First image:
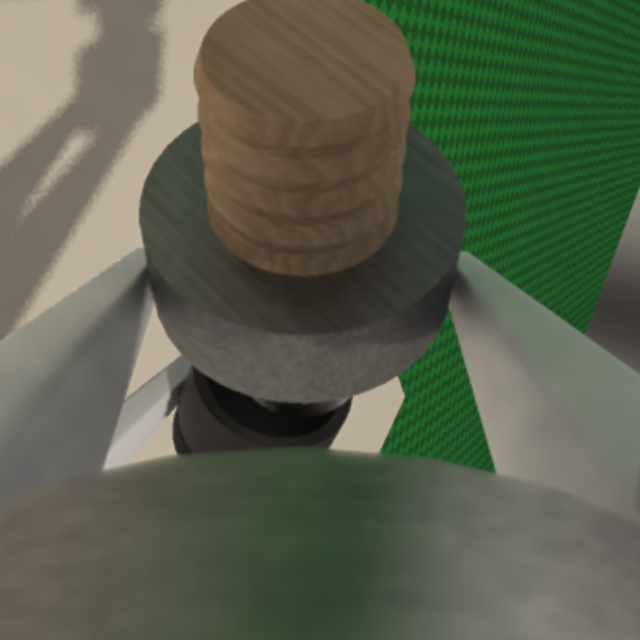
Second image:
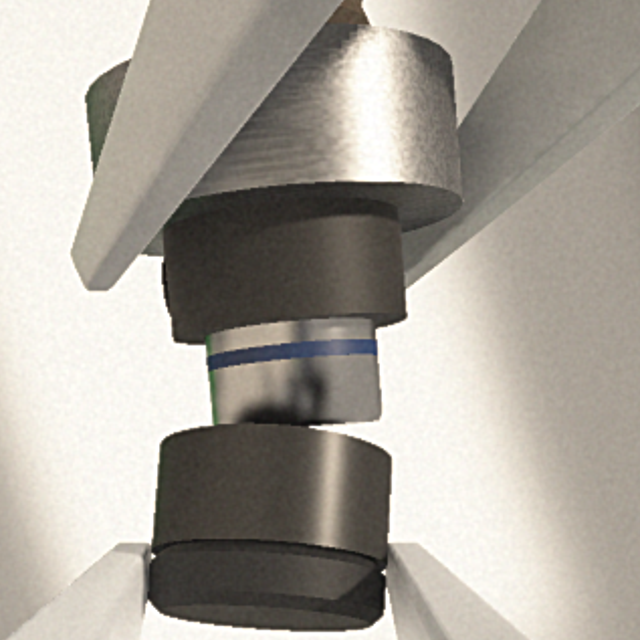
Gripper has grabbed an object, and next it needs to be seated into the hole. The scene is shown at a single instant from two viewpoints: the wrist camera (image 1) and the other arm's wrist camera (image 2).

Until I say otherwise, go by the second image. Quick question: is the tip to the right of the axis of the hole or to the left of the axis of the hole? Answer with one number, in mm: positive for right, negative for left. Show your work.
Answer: Tip at (298, 429), hole at (275, 455)
Gap along the axis ≈ 5.0 mm
Pushed straight in, it lands at (296, 461)
Its miss has a component of 20.9 px right
Scale that way ≈ 6.82 px/mm
Offset = 20.9 / 6.82 = 3.1 mm
=> 3.1

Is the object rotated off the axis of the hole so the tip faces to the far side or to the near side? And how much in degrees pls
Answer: 14 deg to the far side

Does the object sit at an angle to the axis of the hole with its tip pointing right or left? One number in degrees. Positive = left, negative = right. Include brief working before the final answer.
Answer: Tip at (298, 429)
30 mm back along its center line: (280, 222)
If it were straight, that would be at (310, 237)
The difference has a component of 31.4 px left
At about 6.72 px/mm, that's 31.4 / 6.72 = 4.7 mm
Its rear end leans asin(4.7 / 30) = 9° that way, so its tip points right
=> -9

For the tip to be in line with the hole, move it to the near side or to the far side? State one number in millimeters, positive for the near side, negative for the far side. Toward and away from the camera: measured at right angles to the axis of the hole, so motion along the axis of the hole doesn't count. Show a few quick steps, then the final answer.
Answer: The second image: tip at (298, 429), hole at (275, 455)
The first image: tip at (301, 365), hole at (274, 377)
Let g be the gap along the axis, d the offset away from the second image's camera, and s the offset to the right in the second image
s ≈ 3.1 mm
In the second image it looks 4.1 mm out along the axis: 0.97 g - 0.24 d = 4.1
In the first image it looks 4.4 mm out along the axis: 0.63 g + 0.72 d - 0.29 s = 4.4
Solving: g = 5.0 mm, d = 3.0 mm
=> 3.0
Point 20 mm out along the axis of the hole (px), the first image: (302, 316)
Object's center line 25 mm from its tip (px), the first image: (302, 290)
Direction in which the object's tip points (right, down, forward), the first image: [-0.01, 0.63, 0.78]
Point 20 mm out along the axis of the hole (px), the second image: (284, 323)
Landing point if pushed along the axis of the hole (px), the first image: (294, 379)
